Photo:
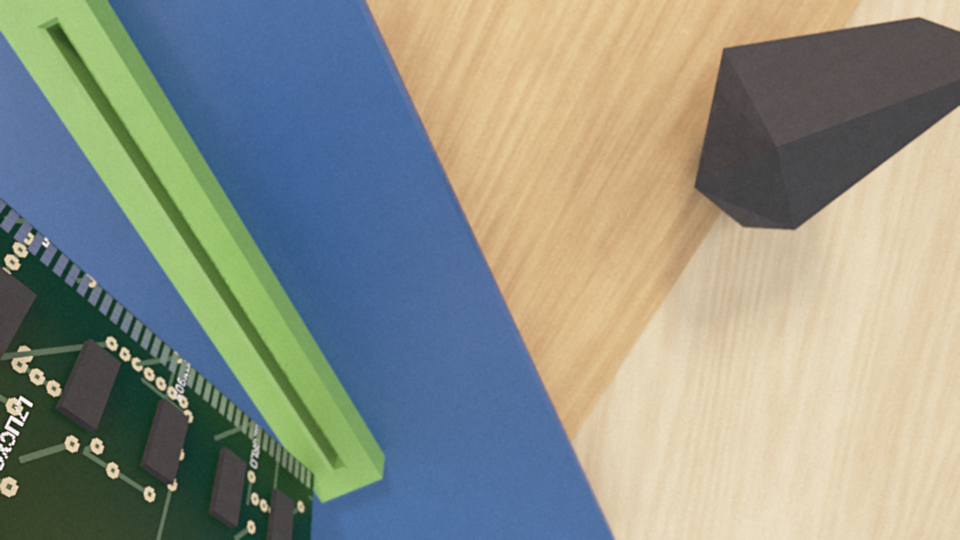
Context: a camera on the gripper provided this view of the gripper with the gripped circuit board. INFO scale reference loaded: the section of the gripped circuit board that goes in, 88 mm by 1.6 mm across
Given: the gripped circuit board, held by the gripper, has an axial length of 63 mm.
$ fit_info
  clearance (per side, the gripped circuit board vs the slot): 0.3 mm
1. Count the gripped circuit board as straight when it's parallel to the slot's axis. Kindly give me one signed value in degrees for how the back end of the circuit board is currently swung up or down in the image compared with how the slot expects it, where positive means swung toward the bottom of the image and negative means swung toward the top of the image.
+18°
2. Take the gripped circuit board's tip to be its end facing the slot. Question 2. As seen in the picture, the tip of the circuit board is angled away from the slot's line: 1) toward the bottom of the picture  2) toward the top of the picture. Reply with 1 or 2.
2
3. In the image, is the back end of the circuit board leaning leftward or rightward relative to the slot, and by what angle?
Rightward, 5°
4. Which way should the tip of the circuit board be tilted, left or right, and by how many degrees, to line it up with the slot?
Right, 5 degrees
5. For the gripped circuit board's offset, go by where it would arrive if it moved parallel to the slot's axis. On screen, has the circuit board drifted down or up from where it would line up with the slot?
Down
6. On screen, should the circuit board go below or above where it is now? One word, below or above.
above
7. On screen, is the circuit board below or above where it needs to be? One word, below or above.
below
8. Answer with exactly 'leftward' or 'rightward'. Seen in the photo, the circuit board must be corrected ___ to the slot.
rightward
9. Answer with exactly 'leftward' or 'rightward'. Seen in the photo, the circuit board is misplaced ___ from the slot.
leftward
